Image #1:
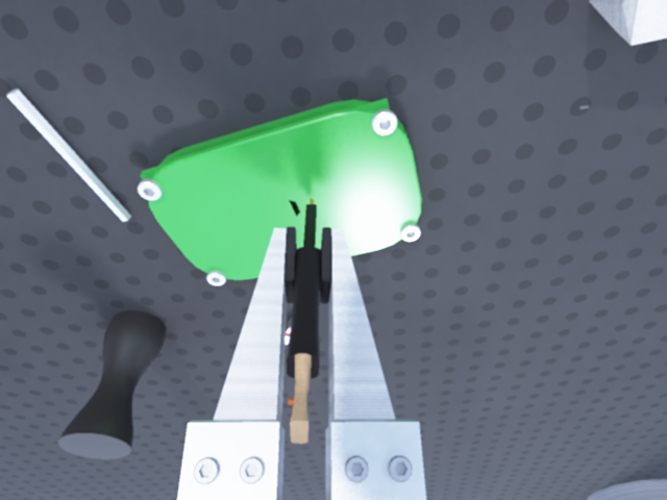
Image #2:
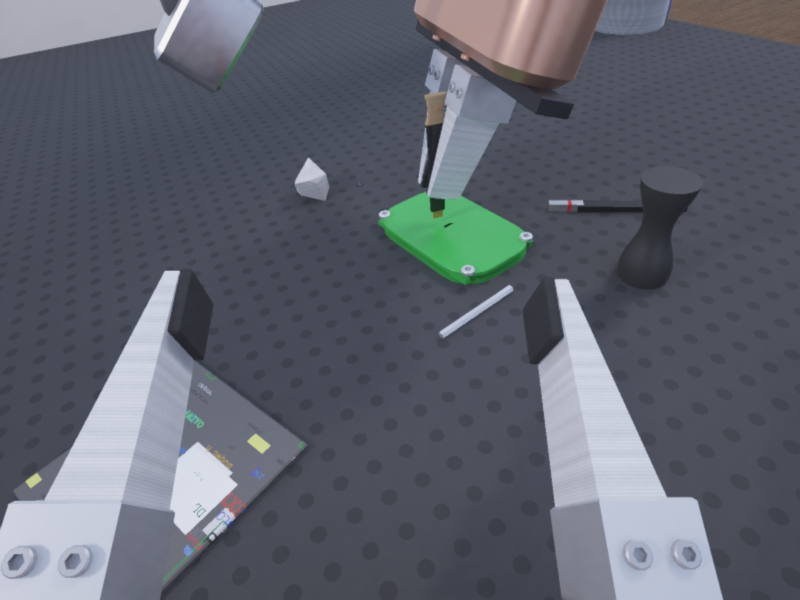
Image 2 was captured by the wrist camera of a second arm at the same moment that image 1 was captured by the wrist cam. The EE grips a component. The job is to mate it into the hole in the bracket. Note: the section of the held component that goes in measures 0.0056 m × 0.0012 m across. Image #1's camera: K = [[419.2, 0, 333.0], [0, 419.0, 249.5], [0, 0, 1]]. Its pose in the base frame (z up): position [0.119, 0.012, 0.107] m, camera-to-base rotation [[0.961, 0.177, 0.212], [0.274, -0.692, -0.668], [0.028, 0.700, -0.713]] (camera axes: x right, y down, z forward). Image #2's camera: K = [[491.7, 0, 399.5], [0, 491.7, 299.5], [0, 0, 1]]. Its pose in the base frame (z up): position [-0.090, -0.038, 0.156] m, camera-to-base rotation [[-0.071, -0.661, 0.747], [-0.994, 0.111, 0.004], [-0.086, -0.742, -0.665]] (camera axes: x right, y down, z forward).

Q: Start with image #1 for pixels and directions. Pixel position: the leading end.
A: [311, 204]

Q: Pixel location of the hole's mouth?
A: [295, 207]

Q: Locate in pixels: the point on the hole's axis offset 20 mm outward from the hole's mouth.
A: [292, 254]

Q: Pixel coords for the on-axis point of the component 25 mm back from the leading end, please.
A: [308, 267]

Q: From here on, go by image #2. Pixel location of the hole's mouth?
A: [448, 225]

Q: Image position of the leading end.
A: [437, 217]

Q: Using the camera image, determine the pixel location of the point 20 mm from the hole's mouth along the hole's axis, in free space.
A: [447, 192]

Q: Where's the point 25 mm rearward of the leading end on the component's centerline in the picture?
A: [436, 175]

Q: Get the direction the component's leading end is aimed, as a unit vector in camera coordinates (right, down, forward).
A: [0.07, 0.73, 0.68]

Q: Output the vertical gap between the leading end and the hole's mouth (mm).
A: 3.2

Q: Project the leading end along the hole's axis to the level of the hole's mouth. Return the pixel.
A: [437, 222]

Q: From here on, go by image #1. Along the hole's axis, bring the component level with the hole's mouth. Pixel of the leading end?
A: [311, 197]

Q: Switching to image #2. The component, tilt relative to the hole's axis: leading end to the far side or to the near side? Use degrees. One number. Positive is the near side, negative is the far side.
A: -1.2

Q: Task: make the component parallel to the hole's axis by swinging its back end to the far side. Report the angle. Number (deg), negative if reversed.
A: 1.2

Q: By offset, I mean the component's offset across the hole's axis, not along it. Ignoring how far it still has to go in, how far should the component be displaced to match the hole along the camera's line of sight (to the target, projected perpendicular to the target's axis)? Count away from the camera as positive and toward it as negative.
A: -3.3 mm

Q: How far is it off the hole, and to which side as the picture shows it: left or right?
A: 5.5 mm to the left

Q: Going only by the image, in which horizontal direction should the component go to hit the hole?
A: Rightward

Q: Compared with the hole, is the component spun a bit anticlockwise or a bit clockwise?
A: clockwise

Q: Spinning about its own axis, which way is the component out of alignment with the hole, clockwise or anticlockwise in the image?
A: It's out clockwise.

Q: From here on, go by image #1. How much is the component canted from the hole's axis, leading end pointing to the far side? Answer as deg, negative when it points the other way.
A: -0.7
